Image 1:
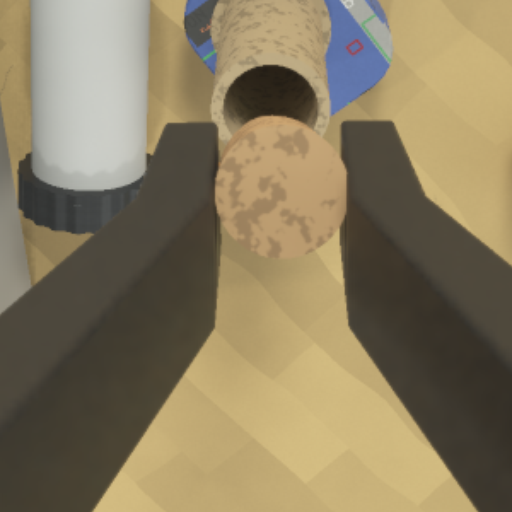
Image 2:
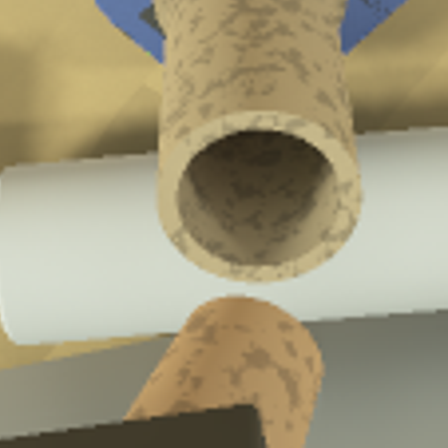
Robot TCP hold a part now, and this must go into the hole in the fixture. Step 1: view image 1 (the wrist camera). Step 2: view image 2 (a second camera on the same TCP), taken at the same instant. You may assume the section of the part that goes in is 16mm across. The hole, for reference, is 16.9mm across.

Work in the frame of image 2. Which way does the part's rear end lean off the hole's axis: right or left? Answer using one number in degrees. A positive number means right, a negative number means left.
-18

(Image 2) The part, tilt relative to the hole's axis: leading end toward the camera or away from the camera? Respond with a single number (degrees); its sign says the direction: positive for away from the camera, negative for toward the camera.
0

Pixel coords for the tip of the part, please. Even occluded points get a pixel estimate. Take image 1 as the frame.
[270, 156]

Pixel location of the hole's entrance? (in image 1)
[270, 109]

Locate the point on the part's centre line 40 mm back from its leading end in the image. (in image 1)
[280, 187]

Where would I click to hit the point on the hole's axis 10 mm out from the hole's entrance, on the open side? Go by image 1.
[270, 131]

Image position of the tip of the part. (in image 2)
[251, 356]

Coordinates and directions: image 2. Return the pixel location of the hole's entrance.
[259, 199]

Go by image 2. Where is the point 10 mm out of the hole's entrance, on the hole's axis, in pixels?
[261, 258]

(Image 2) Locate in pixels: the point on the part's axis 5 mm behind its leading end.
[234, 393]

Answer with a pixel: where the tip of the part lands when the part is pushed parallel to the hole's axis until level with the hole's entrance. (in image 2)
[246, 201]

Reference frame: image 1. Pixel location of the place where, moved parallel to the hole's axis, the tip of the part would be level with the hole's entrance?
[270, 102]

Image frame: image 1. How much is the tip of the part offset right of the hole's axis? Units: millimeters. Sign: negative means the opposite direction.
-0.1
